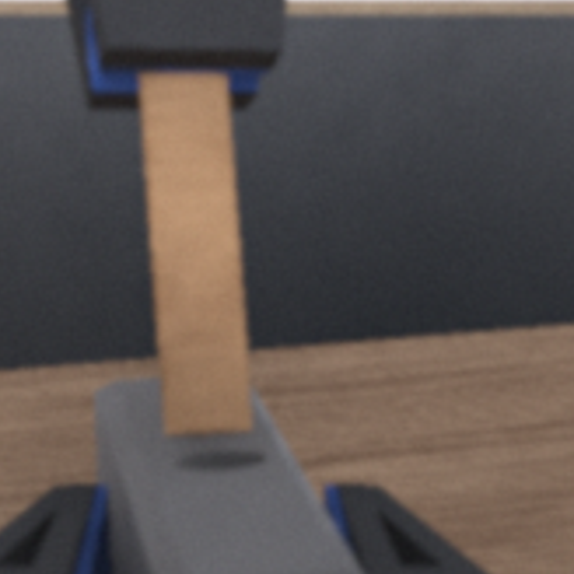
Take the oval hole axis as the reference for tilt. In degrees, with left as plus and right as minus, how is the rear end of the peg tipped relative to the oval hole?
+6.0°
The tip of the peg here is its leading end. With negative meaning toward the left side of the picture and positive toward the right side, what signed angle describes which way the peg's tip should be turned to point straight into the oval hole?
-6.0°
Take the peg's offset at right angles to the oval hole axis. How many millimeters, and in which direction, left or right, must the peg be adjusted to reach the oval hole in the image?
1.2 mm, right
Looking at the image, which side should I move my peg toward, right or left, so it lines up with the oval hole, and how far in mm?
Right, 1.2 mm
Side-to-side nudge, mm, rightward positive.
1.2 mm
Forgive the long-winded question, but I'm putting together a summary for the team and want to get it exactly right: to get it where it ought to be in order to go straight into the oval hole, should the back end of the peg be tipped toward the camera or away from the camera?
Toward
